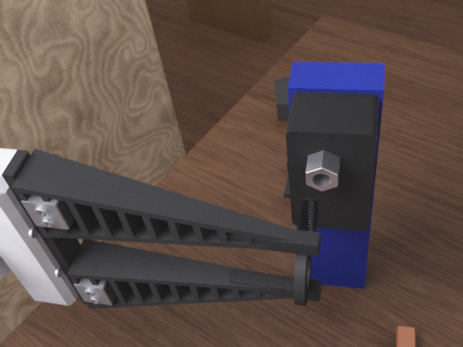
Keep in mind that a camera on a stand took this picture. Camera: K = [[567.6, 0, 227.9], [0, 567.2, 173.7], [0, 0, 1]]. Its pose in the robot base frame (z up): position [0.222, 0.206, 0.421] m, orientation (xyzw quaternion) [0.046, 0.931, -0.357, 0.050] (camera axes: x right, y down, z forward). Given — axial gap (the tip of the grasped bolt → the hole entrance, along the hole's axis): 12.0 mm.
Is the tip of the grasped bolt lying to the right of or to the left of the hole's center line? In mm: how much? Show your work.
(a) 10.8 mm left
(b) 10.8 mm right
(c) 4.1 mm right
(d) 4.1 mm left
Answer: Leading end at [310, 202], hole at [321, 180]
Gap along the axis ≈ 12.0 mm
Pushed straight in, it lands at [312, 183]
Its miss has a component of 8.6 px left
Scale that way ≈ 2.1 px/mm
Offset = 8.6 / 2.1 = 4.1 mm
=> d

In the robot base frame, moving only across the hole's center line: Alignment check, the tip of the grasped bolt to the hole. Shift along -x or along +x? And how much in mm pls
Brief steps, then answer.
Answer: Move right ≈ 4.1 mm, along [-0.97, 0.24, -0.09]
Move to the far side ≈ -3.0 mm, along [0.08, -0.02, -1.00]
x: 4.1 × -0.97 + -3.0 × 0.08 = -4.2 mm
=> -x, 4.2 mm

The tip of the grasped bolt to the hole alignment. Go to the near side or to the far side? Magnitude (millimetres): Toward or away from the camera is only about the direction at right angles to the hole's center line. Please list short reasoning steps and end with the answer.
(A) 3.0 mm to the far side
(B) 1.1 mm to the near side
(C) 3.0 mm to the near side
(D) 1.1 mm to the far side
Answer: Leading end at [310, 202], hole at [321, 180]
Gap along the axis ≈ 12.0 mm
Pushed straight in, it lands at [312, 183]
Its miss has a component of 4.0 px to the far side
Scale that way ≈ 1.34 px/mm
Offset = 4.0 / 1.34 = 3.0 mm
=> C

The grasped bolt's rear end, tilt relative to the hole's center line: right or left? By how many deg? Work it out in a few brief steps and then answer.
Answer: Leading end at [310, 202]
30 mm back along its center line: [304, 260]
If it were straight, that would be at [303, 255]
The difference has a component of 1.3 px right
At about 2.3 px/mm, that's 1.3 / 2.3 = 0.6 mm
Its rear end leans asin(0.6 / 30) = 1° that way, so its leading end points left
=> Right, 1 degree

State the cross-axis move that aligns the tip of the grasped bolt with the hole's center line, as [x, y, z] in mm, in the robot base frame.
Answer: [-4.2, 1.1, 2.6]

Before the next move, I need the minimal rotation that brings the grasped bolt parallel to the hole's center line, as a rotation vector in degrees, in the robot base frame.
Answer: [7, -2, 0]

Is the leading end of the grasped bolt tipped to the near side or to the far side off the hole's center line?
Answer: Near side

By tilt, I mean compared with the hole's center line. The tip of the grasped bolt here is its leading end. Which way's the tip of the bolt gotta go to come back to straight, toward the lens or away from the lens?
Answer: Away
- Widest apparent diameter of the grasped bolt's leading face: 16 px
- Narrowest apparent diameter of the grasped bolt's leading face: 8 px
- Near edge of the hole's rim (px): [322, 174]
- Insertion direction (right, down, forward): [0.19, -0.75, 0.64]
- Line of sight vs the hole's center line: 49 degrees
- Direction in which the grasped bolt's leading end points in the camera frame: [0.17, -0.83, 0.53]
